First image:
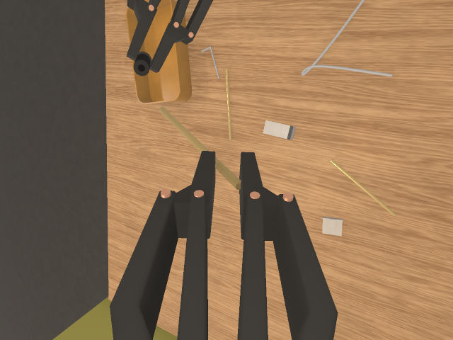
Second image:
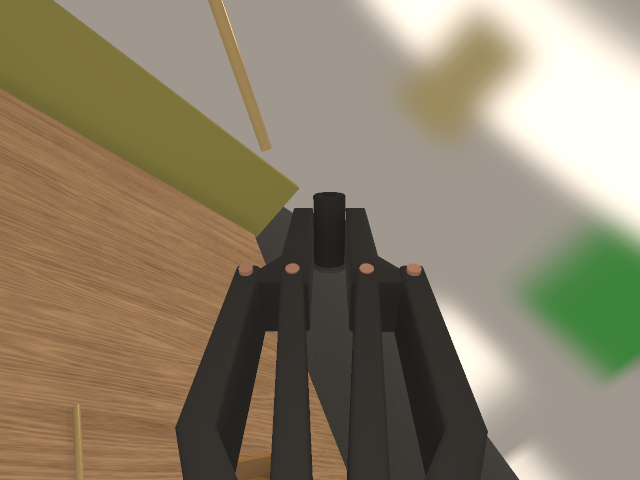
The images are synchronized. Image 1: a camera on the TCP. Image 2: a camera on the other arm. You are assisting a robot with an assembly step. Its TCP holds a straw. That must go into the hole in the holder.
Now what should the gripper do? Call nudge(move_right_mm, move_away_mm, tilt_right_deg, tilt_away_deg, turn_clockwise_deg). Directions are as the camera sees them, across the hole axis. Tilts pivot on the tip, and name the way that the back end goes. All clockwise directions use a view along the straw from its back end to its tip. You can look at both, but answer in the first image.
nudge(-20.6, -29.2, -17, 4, 0)
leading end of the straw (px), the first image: [162, 109]
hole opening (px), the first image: [141, 68]
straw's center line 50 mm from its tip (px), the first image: [182, 130]
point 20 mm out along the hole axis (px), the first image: [140, 73]
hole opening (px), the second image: [329, 194]
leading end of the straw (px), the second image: [266, 149]
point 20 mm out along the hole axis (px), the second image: [329, 146]
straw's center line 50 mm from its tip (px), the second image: [225, 30]
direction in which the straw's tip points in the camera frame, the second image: [0.27, 0.86, 0.44]
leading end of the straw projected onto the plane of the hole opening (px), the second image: [268, 187]
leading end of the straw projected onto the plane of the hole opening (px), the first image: [161, 103]
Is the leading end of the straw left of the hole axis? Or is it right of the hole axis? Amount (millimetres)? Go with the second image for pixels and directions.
left, 27 mm
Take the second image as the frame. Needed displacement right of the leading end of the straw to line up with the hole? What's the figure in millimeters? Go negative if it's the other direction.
27
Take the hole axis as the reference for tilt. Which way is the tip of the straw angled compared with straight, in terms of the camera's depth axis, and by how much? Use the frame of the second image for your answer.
Away from the camera, 9°
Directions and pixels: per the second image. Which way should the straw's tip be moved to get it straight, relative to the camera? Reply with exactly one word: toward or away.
toward
